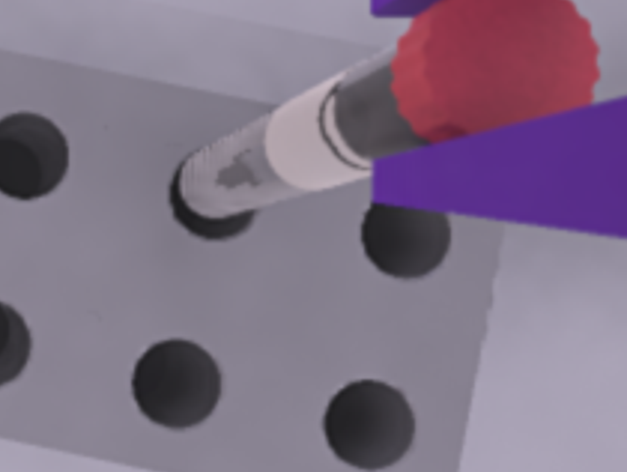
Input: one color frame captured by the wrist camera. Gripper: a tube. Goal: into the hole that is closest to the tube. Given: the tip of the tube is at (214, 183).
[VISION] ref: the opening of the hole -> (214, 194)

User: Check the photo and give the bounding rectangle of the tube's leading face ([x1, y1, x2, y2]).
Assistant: [182, 151, 246, 214]
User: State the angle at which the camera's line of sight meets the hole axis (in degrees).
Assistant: 14°
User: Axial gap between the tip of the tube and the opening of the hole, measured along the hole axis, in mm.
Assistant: Unclear from nearly end-on: about 0 to 10 mm. A look from the side would settle it.
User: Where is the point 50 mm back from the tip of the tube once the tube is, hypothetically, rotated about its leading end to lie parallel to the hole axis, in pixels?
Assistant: (307, 158)
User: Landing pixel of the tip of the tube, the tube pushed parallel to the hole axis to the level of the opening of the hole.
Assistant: (209, 184)
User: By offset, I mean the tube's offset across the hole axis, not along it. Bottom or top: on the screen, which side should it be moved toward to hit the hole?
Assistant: bottom
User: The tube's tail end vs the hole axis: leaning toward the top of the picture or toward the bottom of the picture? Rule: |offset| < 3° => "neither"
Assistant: neither
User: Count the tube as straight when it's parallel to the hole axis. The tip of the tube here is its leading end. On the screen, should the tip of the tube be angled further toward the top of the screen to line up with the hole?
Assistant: Yes
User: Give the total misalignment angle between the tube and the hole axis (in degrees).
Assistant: 2°
